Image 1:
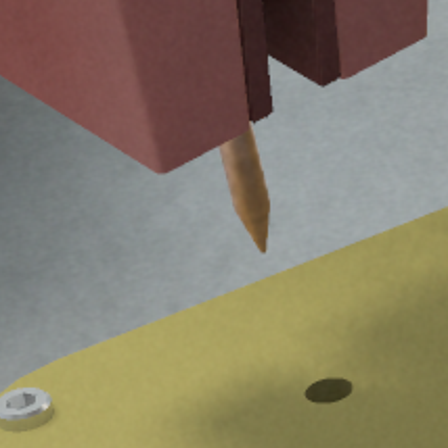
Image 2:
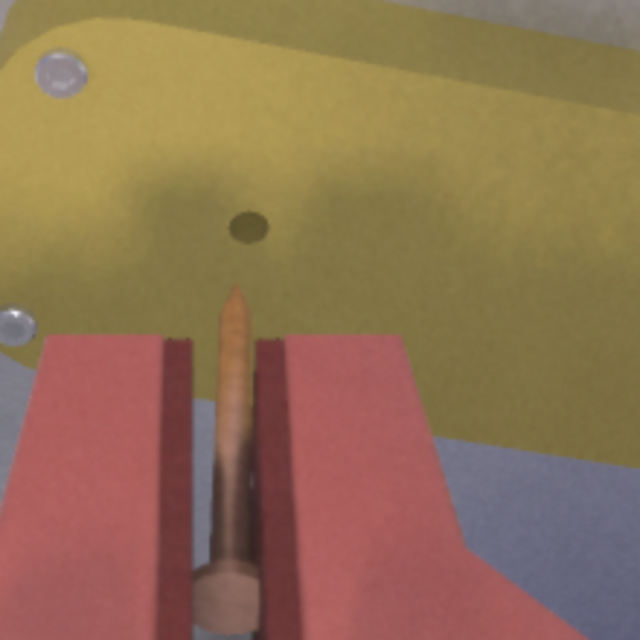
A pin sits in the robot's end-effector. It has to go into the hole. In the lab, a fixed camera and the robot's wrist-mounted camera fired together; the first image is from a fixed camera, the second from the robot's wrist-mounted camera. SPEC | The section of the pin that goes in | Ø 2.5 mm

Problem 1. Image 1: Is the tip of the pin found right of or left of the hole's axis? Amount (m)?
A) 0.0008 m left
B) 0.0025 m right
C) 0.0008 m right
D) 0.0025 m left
D
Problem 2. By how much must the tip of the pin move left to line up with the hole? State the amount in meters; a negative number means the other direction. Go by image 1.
-0.0025
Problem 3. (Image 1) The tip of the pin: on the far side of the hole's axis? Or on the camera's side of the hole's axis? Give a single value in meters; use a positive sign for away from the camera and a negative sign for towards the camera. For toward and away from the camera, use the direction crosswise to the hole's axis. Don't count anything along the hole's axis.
0.0012
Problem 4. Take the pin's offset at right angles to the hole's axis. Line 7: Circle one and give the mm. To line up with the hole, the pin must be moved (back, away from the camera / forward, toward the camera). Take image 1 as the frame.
Forward, toward the camera, 1.2 mm
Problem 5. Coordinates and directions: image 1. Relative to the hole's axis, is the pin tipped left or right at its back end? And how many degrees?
left, 2 degrees
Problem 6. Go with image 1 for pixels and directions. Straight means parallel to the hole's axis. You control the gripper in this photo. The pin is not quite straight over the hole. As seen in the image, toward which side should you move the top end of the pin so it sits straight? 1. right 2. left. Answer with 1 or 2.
1
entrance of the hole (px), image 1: (328, 390)
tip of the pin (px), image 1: (263, 252)
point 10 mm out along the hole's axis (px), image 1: (304, 263)
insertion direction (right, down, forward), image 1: [0.11, 0.81, 0.57]
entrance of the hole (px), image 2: (248, 227)
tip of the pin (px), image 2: (236, 285)
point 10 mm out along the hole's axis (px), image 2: (253, 303)
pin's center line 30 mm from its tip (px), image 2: (228, 599)
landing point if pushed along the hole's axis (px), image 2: (232, 203)
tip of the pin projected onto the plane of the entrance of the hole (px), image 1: (291, 388)
